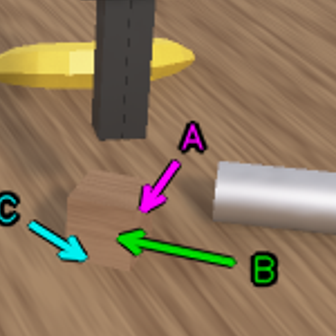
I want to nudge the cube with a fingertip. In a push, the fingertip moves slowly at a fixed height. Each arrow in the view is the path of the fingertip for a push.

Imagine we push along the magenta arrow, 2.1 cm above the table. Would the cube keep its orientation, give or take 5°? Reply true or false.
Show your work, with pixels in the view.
The push goes from (175, 164) to (144, 208).
In the view, it goes mostly down.
The center of mass is at (110, 219). Projected to the push's height, it's at (111, 207).
The push's line passes right of the center of mass.
Pushing down, right of the center of mass, turns it clockwise.
Answer: false
